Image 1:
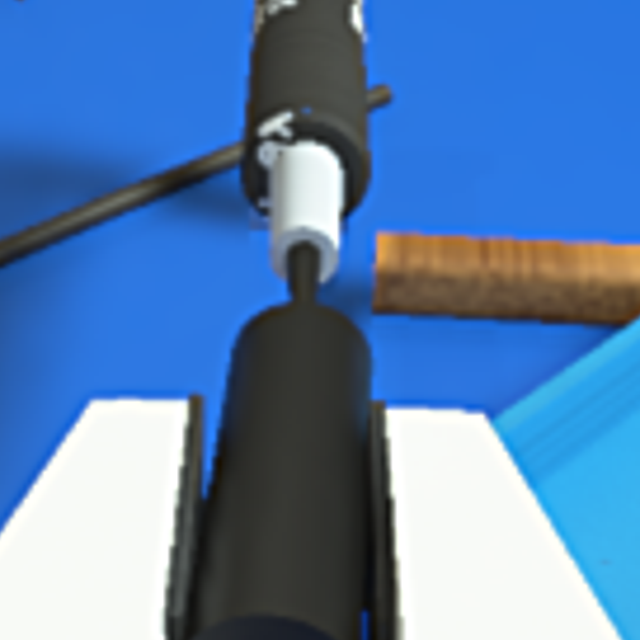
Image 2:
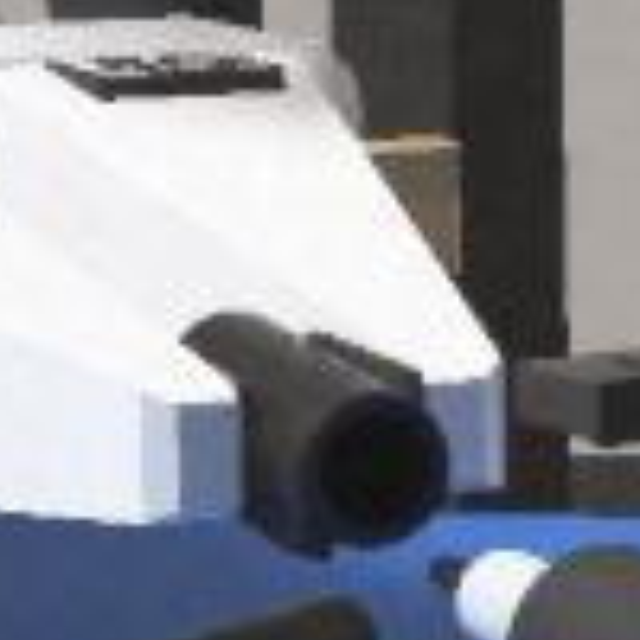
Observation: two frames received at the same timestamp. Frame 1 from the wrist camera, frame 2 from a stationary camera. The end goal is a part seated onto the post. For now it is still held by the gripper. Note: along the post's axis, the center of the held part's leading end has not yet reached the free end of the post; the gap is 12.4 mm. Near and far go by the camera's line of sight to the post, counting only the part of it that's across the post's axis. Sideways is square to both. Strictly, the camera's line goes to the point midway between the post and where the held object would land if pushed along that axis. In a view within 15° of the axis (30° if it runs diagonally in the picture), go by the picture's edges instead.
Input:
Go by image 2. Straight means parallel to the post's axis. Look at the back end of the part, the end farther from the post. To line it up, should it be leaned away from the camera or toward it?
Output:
Toward it

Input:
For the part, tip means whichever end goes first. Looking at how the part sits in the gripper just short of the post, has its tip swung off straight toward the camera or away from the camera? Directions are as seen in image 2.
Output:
Its tip has swung 2° toward the camera.

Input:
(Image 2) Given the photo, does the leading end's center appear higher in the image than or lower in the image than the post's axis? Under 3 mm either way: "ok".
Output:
Higher

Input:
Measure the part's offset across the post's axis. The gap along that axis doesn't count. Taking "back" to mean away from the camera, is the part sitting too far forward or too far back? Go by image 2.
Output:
too far forward

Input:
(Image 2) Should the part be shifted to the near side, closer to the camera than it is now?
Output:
No

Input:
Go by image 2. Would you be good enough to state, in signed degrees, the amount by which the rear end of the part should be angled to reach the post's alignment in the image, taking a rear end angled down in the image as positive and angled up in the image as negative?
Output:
+3°

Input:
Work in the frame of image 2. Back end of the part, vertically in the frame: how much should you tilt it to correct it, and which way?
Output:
3°, down
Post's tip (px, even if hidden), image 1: (302, 320)
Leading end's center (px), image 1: (301, 360)
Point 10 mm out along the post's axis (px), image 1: (301, 390)
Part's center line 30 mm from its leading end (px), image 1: (273, 634)
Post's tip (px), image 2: (443, 568)
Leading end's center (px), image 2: (375, 471)
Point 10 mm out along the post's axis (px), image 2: (388, 541)
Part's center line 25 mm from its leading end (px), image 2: (268, 404)
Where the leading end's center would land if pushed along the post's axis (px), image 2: (443, 502)
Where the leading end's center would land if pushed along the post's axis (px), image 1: (303, 275)

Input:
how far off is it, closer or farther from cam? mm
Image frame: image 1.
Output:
closer, 4.2 mm
